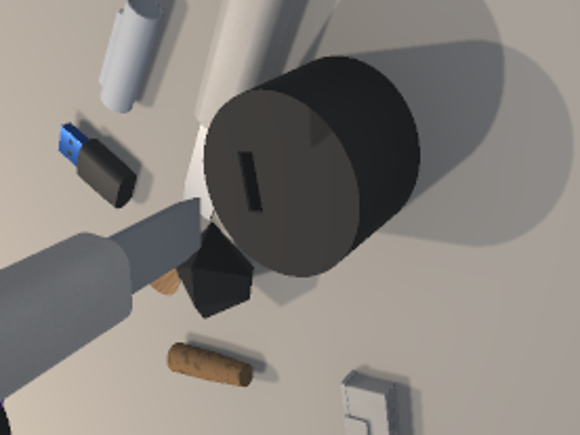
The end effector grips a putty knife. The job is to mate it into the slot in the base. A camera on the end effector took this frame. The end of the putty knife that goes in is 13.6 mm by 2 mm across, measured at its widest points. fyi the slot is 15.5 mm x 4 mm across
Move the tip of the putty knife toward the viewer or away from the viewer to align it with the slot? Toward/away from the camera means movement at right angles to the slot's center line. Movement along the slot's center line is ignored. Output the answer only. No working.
away

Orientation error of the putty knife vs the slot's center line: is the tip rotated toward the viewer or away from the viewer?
away

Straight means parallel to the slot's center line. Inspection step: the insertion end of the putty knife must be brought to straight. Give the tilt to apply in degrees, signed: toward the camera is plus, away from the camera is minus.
11°

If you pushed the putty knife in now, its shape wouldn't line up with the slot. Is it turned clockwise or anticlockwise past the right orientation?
It's turned clockwise past it.

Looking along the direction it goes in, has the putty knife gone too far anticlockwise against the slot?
No

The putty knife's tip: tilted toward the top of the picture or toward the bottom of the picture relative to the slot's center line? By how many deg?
down, 1 degree

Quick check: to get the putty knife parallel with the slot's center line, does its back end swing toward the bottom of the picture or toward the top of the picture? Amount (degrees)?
down, 1 degree

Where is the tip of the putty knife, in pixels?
(199, 222)

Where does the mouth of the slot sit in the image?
(250, 182)

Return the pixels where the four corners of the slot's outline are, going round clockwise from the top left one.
(239, 152), (251, 153), (261, 211), (250, 210)

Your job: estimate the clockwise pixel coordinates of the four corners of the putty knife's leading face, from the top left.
(197, 197), (201, 198), (200, 247), (197, 246)

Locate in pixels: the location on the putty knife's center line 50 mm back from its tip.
(51, 305)

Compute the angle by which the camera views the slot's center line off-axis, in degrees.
43 degrees

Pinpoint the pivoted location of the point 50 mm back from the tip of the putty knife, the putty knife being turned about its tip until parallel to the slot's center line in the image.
(31, 326)

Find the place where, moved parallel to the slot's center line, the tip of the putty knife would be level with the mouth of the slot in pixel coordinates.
(264, 182)

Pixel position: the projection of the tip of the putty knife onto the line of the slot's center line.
(185, 222)
